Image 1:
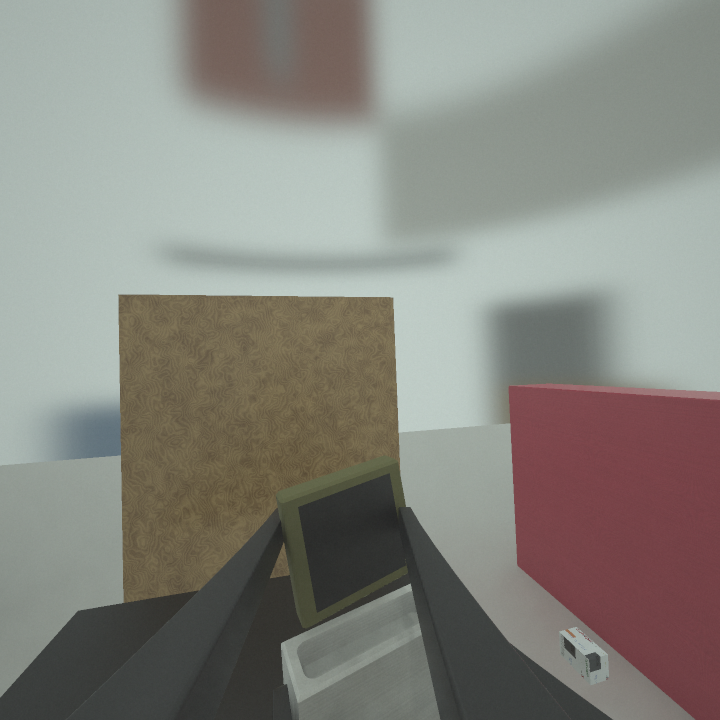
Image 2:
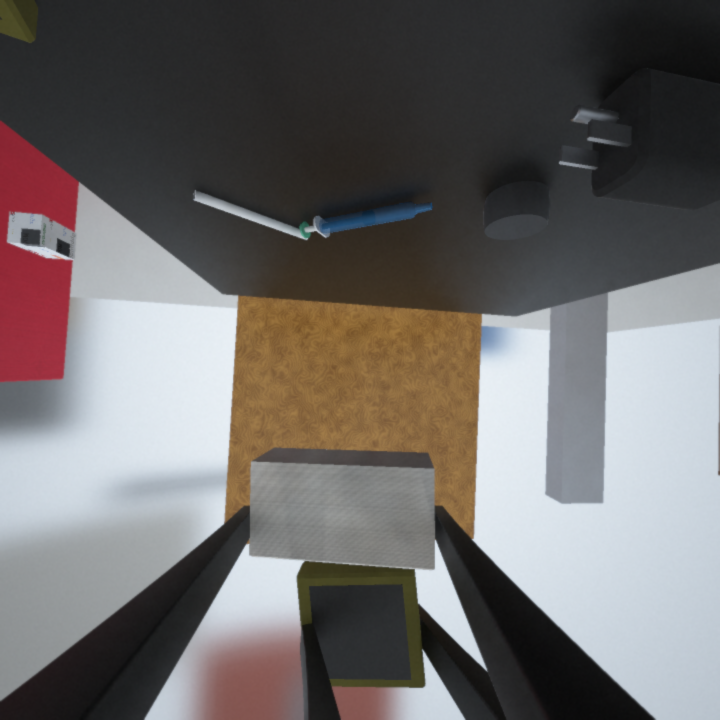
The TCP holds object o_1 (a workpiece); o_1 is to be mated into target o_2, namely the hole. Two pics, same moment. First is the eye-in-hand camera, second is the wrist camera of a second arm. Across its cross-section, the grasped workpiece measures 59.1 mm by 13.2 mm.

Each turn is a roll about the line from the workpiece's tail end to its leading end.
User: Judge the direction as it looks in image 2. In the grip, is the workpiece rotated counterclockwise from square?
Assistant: No
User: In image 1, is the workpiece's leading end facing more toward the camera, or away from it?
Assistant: Away
